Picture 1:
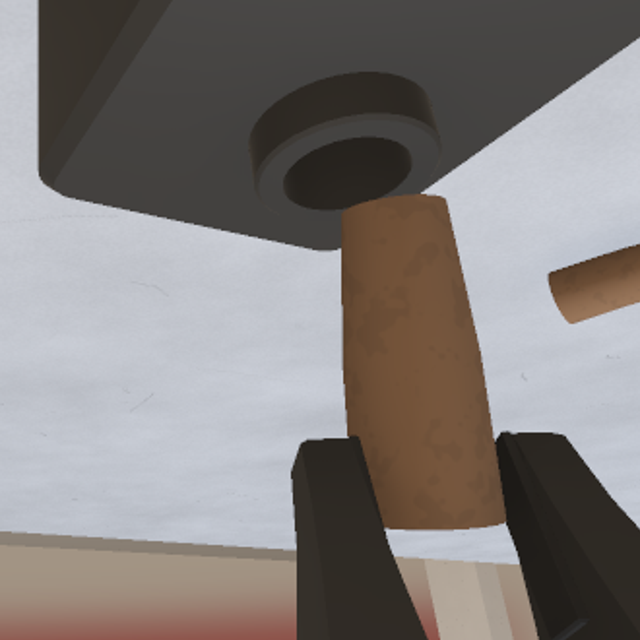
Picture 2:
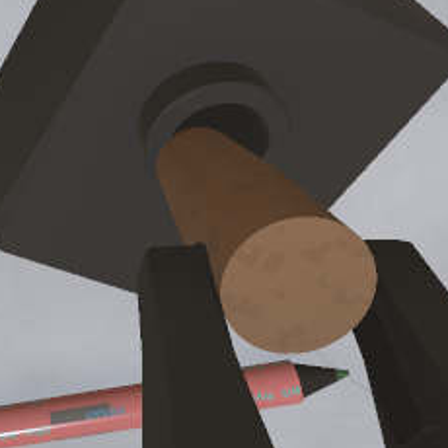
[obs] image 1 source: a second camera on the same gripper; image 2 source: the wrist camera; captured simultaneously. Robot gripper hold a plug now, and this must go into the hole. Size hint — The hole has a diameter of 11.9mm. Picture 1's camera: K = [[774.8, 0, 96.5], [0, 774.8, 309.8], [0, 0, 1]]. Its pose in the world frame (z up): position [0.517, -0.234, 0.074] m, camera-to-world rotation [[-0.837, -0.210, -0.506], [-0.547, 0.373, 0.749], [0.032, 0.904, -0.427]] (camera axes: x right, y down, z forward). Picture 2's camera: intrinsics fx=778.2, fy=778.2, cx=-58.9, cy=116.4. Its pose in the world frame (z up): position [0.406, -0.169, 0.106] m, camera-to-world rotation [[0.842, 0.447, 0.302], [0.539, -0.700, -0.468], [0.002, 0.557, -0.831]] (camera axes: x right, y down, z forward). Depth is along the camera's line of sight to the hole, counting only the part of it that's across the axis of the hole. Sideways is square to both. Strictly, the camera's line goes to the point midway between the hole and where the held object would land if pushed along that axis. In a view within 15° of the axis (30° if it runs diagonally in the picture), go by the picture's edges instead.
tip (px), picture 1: (392, 208)
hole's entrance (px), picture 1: (346, 176)
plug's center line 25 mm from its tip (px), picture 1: (423, 483)
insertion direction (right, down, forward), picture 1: [-0.03, -0.90, 0.43]
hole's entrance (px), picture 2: (218, 145)
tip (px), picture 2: (196, 165)
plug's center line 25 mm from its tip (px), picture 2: (282, 268)
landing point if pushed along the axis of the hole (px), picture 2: (187, 145)
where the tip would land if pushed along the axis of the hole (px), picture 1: (384, 174)
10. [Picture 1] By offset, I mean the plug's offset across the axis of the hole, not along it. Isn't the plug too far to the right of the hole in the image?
Yes
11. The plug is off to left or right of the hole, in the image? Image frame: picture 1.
Right
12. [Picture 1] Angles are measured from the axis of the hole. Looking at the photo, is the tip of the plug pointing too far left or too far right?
It's pointing too far right.
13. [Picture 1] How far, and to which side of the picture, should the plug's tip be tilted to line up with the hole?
6° to the left
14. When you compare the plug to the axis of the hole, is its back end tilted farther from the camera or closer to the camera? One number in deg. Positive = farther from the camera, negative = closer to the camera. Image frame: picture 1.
16
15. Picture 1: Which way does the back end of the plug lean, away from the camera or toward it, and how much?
Away from the camera, 16 degrees.
